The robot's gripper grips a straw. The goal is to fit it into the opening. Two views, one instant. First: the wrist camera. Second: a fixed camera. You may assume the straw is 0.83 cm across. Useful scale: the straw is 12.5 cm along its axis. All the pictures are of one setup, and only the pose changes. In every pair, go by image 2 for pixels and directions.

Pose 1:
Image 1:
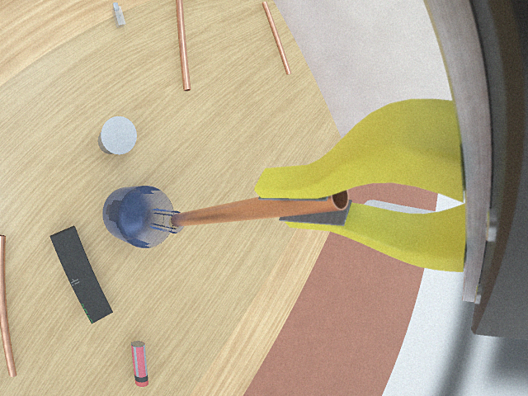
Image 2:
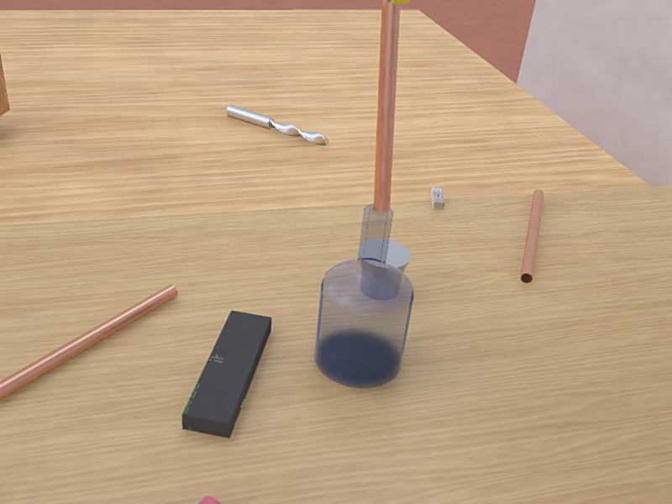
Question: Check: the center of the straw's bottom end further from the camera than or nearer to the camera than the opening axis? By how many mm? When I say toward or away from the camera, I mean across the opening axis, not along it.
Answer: 0.8 mm further

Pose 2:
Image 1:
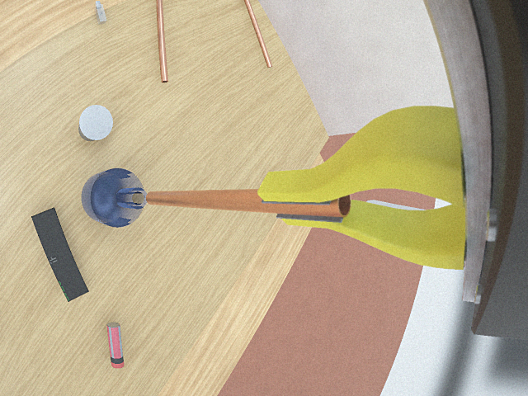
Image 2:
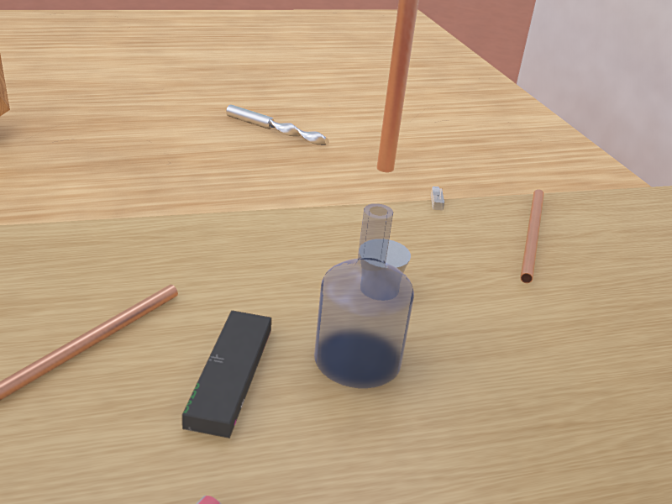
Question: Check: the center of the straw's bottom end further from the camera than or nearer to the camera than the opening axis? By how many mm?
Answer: 0.2 mm further

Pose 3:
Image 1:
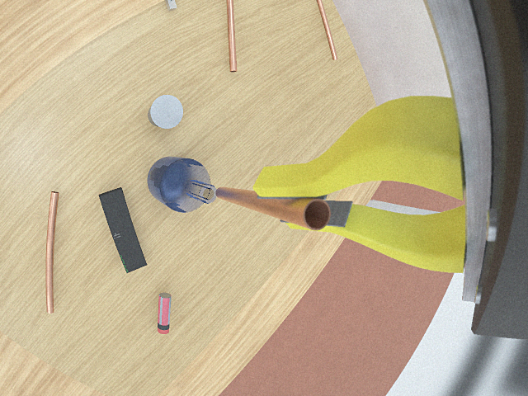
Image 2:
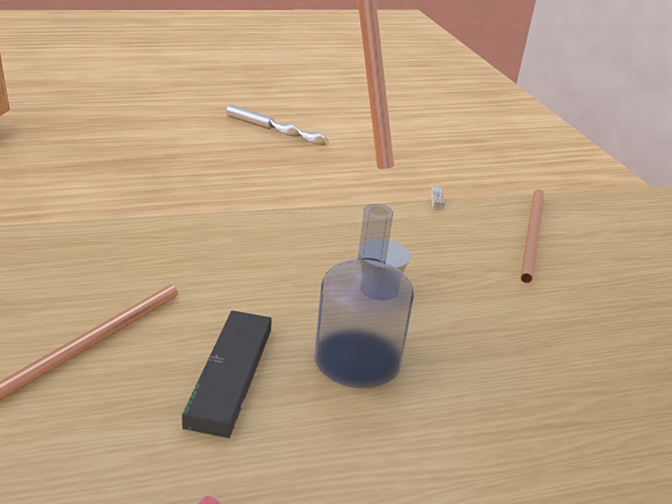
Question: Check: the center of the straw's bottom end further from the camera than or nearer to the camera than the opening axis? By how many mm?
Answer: 4.3 mm further
